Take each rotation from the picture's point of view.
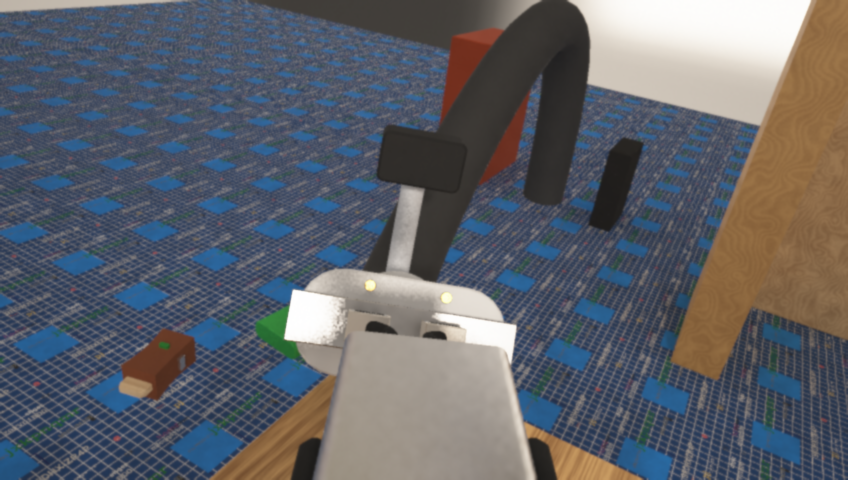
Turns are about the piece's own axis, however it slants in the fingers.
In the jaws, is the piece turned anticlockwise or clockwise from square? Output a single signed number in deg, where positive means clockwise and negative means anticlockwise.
+7
